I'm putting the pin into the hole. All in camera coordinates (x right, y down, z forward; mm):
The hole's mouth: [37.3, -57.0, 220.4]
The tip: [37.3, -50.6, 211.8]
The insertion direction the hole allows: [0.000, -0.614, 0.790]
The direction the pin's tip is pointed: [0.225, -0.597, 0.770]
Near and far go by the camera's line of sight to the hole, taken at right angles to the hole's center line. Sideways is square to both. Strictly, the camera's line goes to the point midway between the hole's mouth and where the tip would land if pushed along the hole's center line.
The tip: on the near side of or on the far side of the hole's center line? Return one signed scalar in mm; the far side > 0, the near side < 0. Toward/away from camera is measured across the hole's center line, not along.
0
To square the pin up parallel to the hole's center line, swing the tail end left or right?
right
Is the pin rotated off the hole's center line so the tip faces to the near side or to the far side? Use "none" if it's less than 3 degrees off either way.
far side
